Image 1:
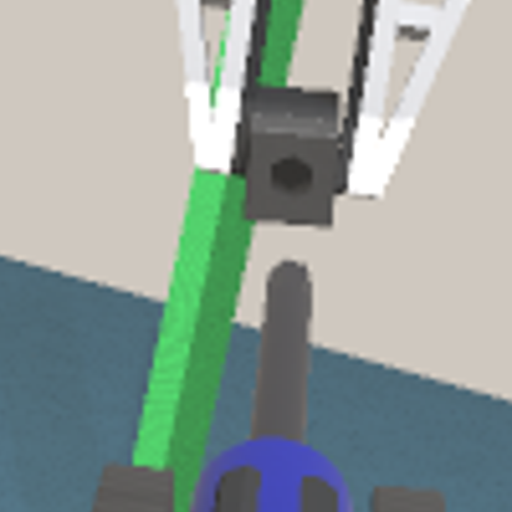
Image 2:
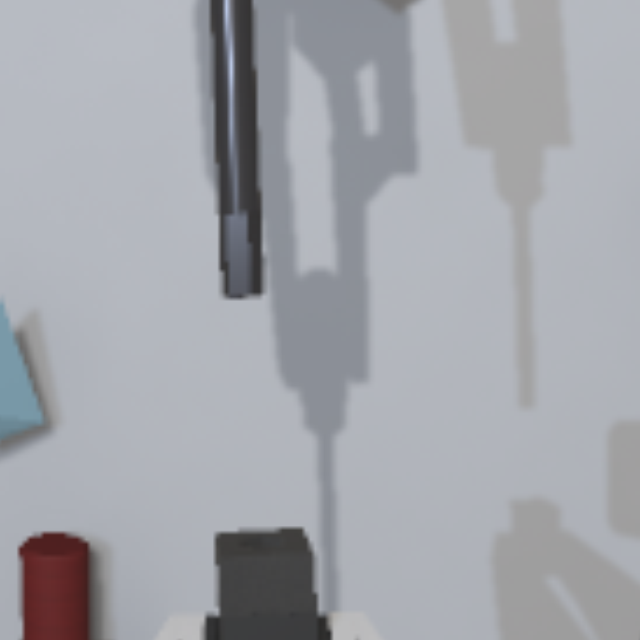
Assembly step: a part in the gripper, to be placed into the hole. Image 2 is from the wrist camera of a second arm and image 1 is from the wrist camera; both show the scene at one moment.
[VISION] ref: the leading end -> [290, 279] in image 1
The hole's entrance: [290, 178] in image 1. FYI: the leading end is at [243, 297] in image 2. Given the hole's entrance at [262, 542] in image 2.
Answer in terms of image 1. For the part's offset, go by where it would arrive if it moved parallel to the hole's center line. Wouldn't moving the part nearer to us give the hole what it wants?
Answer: Yes
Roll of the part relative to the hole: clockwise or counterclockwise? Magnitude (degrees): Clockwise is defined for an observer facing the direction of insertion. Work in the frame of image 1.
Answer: Unclear from this view: somewhere between 7.0° counterclockwise and 37.0° counterclockwise. A closer look or another angle would help.
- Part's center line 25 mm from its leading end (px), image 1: [284, 354]
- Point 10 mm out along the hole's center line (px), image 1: [288, 200]
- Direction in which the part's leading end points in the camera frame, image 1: [0.02, -0.41, 0.91]
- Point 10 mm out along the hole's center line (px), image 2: [259, 461]
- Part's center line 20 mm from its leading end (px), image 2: [236, 131]
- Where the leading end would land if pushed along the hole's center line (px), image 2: [253, 534]
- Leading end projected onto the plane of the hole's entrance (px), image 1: [296, 207]
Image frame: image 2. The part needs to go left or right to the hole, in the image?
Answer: Right
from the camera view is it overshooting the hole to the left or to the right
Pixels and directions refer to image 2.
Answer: to the left
